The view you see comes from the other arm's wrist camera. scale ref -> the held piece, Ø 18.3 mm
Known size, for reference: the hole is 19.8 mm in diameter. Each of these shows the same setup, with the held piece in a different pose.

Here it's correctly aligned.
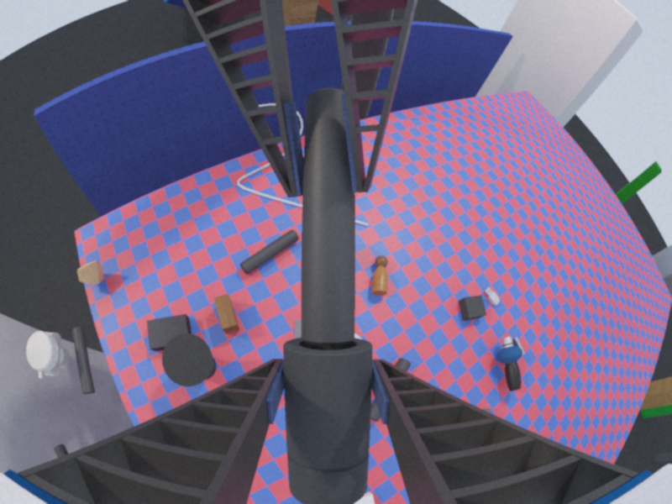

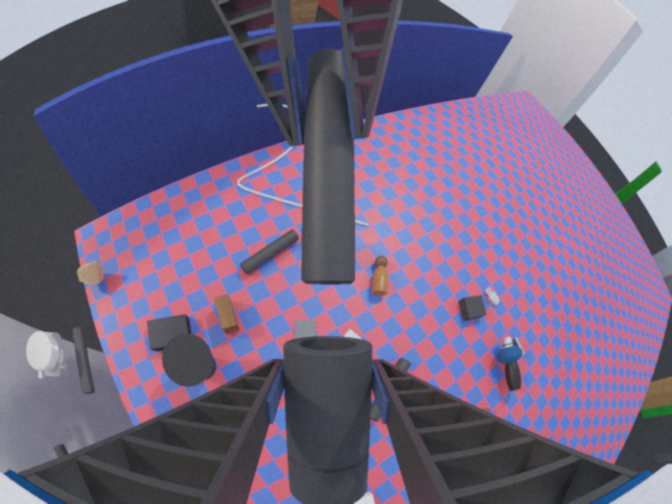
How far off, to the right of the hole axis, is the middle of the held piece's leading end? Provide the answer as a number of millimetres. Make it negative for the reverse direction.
0.0
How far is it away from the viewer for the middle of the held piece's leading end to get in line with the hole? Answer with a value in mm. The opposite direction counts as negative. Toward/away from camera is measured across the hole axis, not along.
-0.1
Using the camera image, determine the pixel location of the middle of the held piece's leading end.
(328, 283)

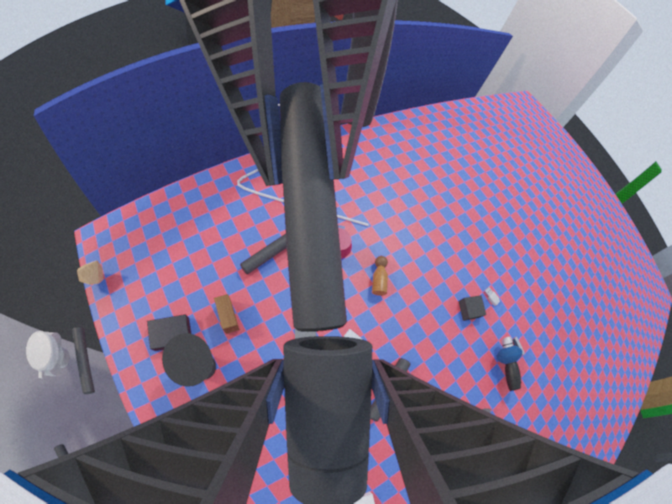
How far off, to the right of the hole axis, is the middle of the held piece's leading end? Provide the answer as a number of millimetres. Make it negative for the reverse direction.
-2.5
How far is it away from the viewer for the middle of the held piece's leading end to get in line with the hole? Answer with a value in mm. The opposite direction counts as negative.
+0.5
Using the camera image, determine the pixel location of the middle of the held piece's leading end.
(320, 328)

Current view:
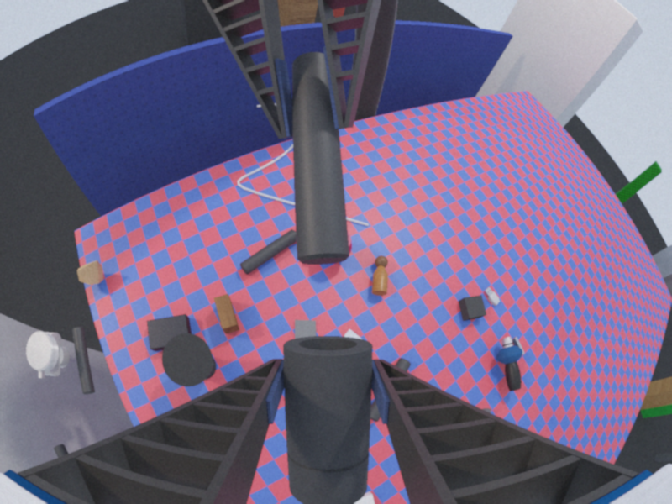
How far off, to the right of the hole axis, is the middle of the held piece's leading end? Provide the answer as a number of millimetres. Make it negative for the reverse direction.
-1.6
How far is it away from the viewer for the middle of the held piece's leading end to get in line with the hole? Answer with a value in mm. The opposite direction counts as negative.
-3.1
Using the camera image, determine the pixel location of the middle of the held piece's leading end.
(323, 261)

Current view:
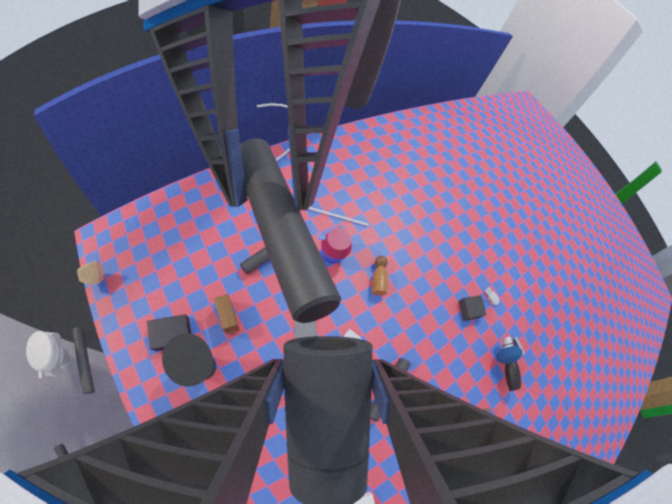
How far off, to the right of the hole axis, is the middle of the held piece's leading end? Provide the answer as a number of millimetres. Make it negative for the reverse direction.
-3.2
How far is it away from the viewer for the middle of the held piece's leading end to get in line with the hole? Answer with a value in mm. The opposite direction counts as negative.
-1.0
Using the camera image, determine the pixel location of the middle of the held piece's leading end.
(318, 312)
